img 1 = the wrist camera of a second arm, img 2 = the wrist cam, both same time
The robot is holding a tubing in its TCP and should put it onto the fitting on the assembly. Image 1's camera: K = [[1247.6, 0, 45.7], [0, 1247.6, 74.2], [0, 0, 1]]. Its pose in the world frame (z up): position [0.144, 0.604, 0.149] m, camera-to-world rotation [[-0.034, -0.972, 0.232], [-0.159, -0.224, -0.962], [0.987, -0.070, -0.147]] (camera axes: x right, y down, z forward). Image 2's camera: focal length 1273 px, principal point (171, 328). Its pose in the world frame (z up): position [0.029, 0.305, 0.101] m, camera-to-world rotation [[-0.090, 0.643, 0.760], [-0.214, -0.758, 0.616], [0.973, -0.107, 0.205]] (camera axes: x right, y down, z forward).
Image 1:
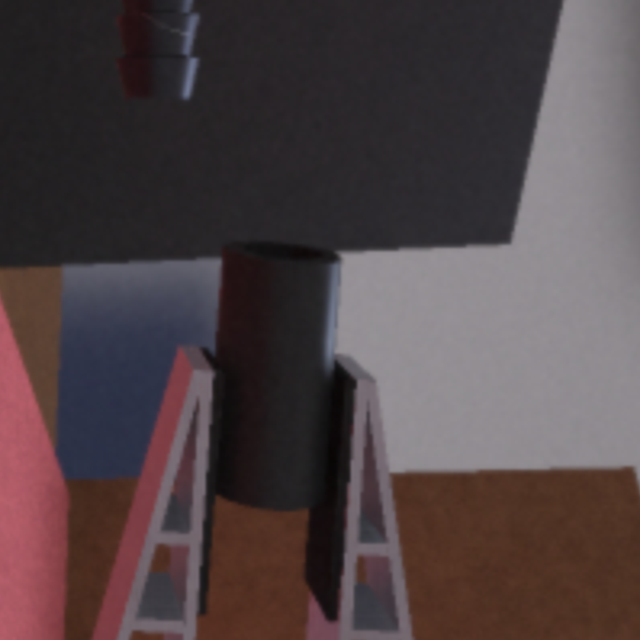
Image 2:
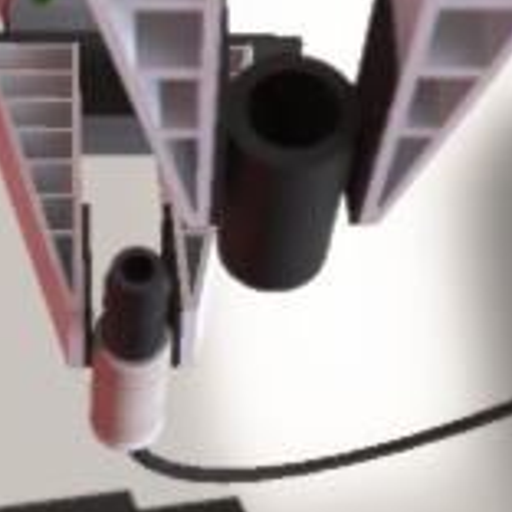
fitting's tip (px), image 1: (157, 98)
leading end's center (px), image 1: (282, 250)
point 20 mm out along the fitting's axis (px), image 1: (158, 247)
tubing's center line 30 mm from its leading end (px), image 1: (266, 460)
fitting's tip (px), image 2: (137, 268)
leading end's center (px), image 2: (272, 243)
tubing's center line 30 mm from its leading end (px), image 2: (290, 127)
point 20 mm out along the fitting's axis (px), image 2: (143, 198)
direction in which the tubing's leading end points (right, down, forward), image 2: [0.00, 0.41, 0.91]
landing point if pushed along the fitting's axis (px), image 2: (254, 315)
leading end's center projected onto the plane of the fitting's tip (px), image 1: (281, 99)
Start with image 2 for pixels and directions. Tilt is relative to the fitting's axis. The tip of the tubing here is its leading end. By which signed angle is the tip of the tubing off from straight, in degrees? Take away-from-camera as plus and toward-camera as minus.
+5°
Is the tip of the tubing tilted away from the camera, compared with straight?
Yes
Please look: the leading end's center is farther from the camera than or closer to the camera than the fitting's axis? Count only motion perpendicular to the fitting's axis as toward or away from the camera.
closer
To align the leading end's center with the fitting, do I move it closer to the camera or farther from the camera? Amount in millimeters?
farther, 5.1 mm
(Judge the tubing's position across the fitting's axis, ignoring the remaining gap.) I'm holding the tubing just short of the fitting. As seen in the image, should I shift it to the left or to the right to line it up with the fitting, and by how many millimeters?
To the left, 19.6 mm
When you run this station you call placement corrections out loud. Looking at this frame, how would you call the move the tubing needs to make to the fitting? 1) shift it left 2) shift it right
1
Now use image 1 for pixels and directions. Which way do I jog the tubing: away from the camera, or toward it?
toward
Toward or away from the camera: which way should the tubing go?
Toward the camera
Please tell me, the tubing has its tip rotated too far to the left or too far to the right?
Too far to the right.
